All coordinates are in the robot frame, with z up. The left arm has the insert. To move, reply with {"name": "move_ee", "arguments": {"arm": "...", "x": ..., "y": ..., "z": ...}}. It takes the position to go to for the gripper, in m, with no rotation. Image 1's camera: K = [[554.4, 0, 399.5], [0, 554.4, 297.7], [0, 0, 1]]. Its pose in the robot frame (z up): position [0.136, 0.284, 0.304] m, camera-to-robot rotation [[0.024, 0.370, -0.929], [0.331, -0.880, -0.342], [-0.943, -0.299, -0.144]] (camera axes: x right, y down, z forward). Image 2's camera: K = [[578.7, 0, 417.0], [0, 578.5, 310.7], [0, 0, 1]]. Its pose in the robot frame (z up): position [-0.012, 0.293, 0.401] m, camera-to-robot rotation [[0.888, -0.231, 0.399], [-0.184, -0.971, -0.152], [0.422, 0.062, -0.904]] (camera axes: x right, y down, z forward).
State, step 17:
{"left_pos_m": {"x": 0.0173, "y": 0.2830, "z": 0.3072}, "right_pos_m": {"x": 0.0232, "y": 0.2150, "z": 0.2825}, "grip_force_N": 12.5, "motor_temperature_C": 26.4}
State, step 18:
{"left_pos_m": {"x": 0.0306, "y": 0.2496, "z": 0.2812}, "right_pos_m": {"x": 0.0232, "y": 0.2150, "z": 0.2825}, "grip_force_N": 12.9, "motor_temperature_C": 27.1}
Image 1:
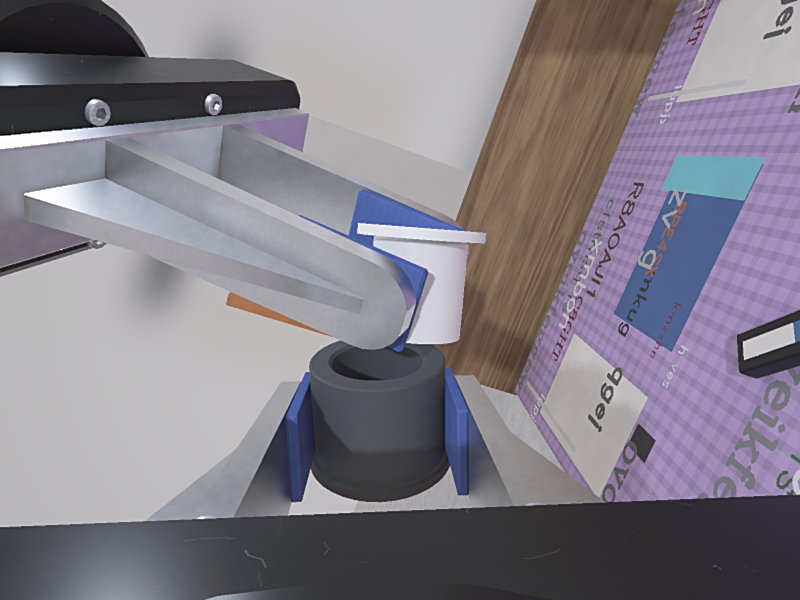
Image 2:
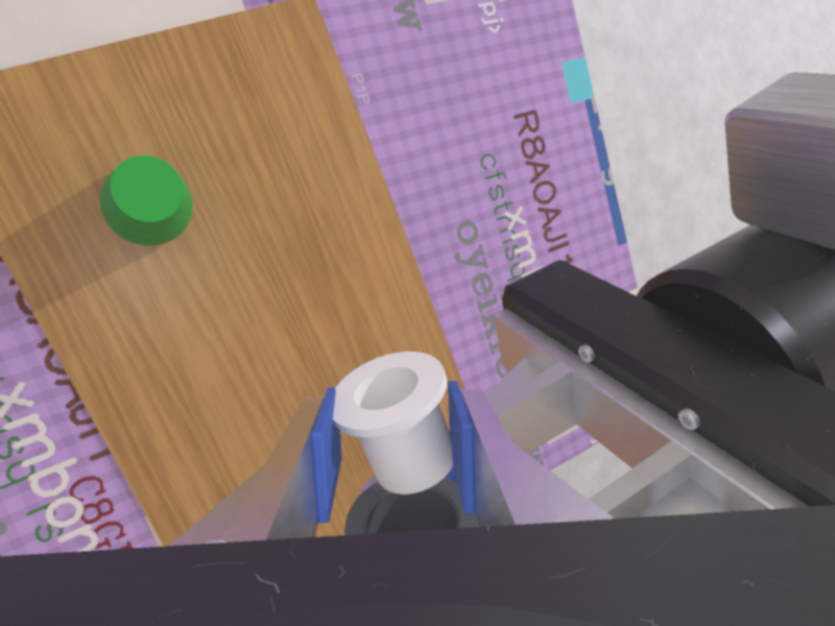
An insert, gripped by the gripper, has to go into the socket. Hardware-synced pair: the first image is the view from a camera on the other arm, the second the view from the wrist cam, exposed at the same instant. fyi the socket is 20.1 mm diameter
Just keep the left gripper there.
{"name": "move_ee", "arguments": {"arm": "left", "x": 0.0306, "y": 0.2496, "z": 0.2812}}

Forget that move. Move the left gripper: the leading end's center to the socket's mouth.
{"name": "move_ee", "arguments": {"arm": "left", "x": 0.0253, "y": 0.2391, "z": 0.2856}}

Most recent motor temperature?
27.1 C
